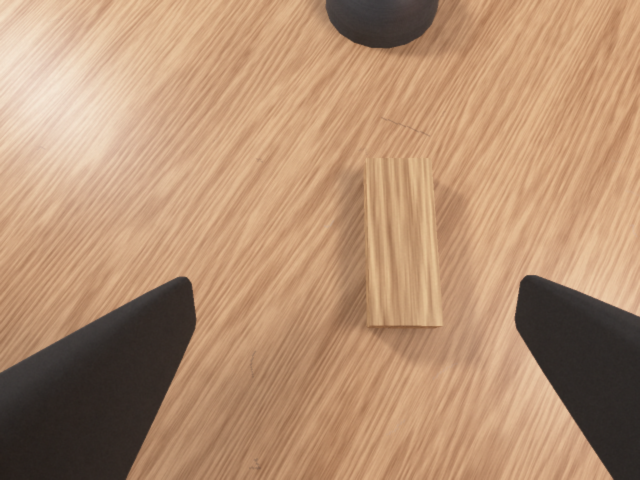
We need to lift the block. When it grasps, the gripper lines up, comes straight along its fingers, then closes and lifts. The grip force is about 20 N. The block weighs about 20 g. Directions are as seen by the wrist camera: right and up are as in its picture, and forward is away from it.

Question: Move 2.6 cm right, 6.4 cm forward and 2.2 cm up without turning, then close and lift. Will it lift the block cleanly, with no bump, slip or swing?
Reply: Yes.

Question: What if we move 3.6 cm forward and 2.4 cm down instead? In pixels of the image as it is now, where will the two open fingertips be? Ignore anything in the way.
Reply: (224, 352) and (468, 352)

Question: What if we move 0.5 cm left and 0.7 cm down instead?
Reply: (175, 325) and (498, 324)
